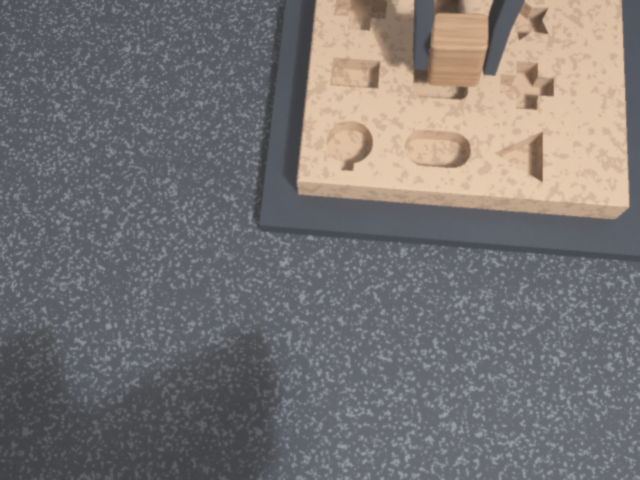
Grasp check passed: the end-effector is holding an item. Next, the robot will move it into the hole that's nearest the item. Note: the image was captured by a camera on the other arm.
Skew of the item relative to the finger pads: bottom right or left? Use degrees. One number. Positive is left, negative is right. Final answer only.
-6
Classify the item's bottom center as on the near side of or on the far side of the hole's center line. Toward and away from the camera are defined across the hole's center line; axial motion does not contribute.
Far side
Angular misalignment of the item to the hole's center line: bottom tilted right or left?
Right
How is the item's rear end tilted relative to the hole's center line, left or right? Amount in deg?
4 degrees left
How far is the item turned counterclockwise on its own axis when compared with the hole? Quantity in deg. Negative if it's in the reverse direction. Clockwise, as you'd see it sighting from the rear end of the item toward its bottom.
0
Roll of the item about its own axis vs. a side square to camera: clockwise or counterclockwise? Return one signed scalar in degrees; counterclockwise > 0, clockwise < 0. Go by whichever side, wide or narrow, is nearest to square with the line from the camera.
+6
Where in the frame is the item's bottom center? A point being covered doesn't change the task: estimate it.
[453, 70]
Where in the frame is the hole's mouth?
[440, 79]
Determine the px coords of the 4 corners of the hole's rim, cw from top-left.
[414, 58], [469, 62], [467, 100], [412, 96]
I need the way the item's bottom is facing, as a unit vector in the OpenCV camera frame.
[0.09, 0.30, 0.95]
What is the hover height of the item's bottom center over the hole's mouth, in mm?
6.8
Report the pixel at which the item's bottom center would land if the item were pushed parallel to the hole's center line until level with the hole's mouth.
[450, 78]
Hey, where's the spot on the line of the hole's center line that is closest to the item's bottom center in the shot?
[443, 70]
